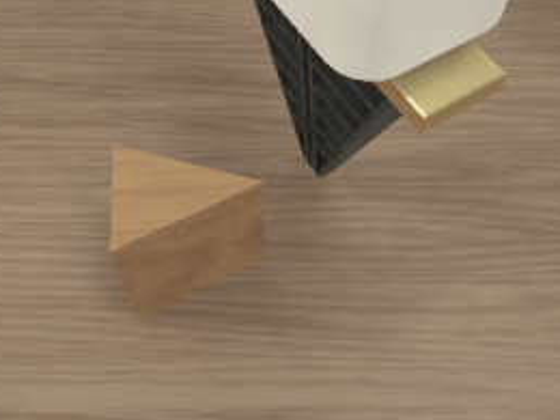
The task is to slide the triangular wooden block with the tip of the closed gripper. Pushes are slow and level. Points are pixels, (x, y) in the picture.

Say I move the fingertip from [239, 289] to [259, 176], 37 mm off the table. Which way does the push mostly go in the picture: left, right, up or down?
up

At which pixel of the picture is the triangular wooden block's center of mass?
[171, 231]

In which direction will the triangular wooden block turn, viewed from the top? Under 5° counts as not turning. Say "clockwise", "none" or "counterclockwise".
counterclockwise
